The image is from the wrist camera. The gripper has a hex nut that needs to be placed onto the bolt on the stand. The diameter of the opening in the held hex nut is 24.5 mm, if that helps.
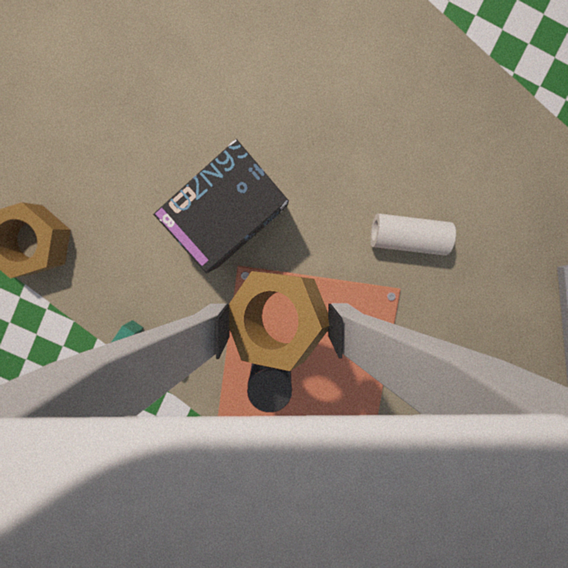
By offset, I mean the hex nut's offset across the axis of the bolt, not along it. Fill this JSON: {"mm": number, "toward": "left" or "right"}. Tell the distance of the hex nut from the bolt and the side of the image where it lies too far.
{"mm": 8.0, "toward": "right"}
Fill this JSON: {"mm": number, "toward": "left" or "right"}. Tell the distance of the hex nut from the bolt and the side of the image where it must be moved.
{"mm": 8.0, "toward": "left"}
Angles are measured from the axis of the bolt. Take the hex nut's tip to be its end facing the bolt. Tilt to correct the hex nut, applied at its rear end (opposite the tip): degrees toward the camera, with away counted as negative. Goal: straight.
-7.2°
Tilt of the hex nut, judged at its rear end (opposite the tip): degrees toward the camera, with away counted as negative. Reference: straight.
7.2°
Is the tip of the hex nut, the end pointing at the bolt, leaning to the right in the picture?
Yes
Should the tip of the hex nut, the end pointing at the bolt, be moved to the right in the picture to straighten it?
No
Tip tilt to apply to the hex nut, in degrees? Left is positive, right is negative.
+20.7°
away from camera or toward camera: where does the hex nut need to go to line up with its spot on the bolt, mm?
away from camera, 41.6 mm
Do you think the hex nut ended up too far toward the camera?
Yes
